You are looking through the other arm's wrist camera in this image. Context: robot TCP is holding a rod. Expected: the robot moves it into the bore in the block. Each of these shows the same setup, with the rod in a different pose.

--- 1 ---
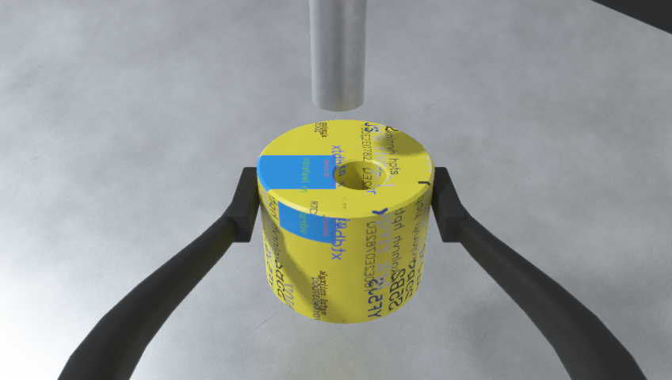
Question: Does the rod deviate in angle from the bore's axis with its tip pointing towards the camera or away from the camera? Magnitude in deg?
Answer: 0°

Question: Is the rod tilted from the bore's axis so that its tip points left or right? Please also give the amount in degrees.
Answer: 0°
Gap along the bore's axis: 19.3 mm

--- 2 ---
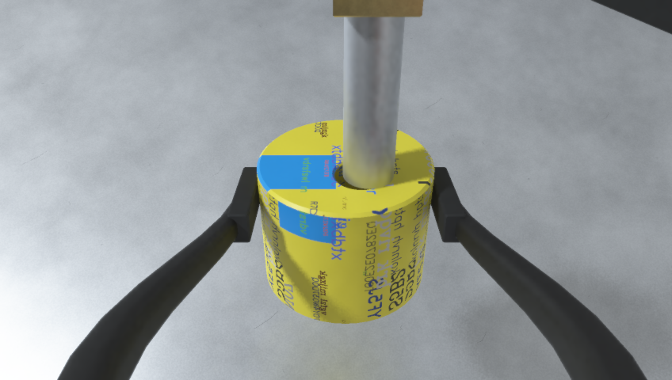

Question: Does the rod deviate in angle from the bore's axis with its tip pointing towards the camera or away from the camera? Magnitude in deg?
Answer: 0°

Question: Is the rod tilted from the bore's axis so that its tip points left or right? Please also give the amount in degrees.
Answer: 0°
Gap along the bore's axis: 0.1 mm

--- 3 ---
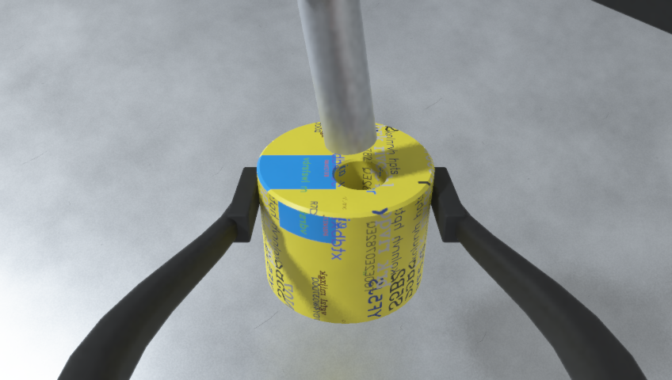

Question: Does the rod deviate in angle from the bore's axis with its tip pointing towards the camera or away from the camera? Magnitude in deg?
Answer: Away, 3°

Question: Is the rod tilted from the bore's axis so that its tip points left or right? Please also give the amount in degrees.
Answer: Right, 8°
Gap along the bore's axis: 10.9 mm

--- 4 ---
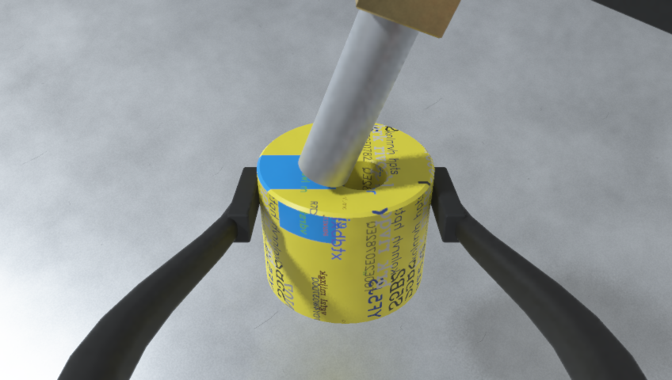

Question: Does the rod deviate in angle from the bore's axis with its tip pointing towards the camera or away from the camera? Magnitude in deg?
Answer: Away, 3°

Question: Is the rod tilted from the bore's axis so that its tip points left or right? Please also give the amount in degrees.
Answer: Left, 20°
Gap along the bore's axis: 4.9 mm

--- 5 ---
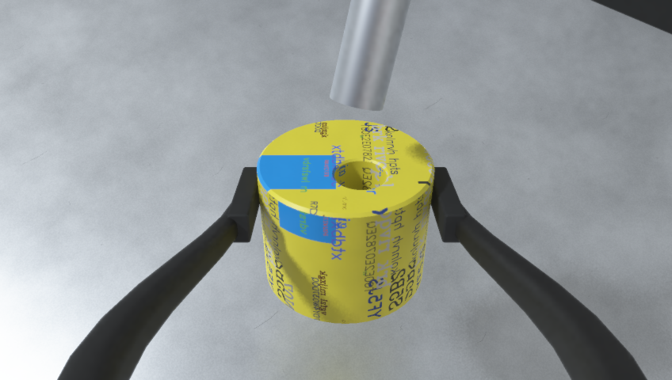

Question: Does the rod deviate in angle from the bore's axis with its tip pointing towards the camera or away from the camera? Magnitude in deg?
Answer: Towards, 17°

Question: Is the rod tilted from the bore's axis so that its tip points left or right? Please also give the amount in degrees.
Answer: Left, 12°
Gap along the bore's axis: 22.4 mm

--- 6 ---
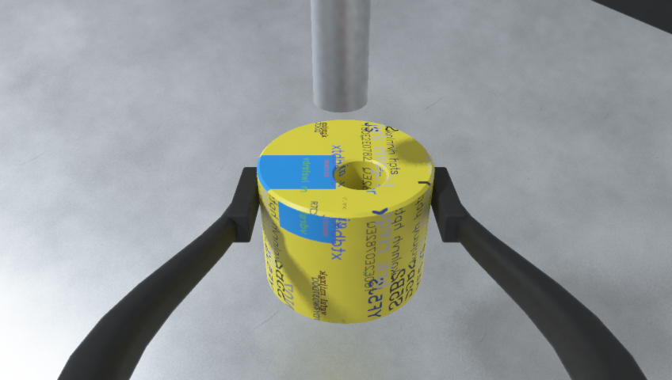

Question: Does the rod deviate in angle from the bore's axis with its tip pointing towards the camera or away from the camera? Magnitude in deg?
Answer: 0°

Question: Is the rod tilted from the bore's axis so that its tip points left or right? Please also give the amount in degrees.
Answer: 0°
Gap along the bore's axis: 22.2 mm

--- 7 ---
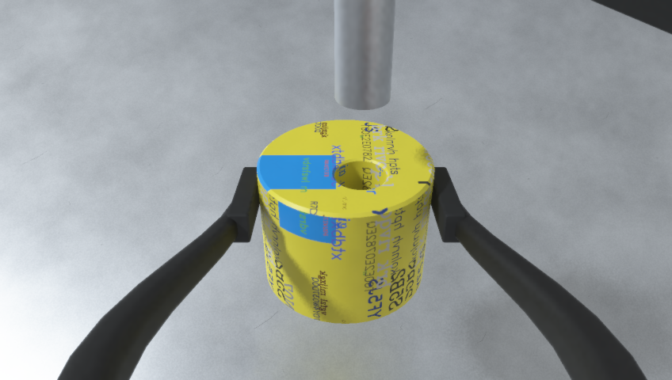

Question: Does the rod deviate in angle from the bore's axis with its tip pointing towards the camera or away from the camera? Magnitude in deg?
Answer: 0°

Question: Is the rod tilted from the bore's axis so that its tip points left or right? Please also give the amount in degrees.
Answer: 0°
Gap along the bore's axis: 24.5 mm

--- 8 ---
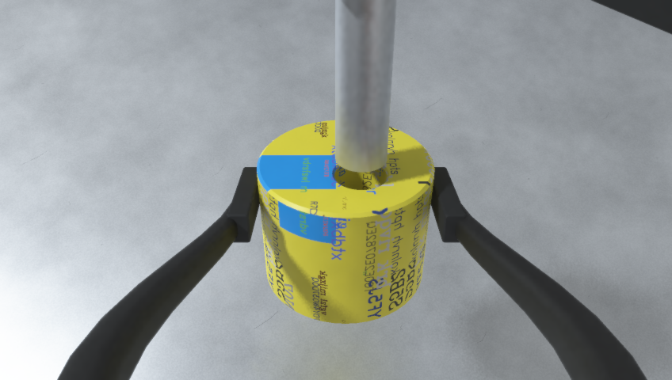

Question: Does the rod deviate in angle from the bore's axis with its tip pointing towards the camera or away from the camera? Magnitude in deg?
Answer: 0°

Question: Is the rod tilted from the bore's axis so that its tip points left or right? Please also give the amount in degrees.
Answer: 0°
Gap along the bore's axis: 5.4 mm
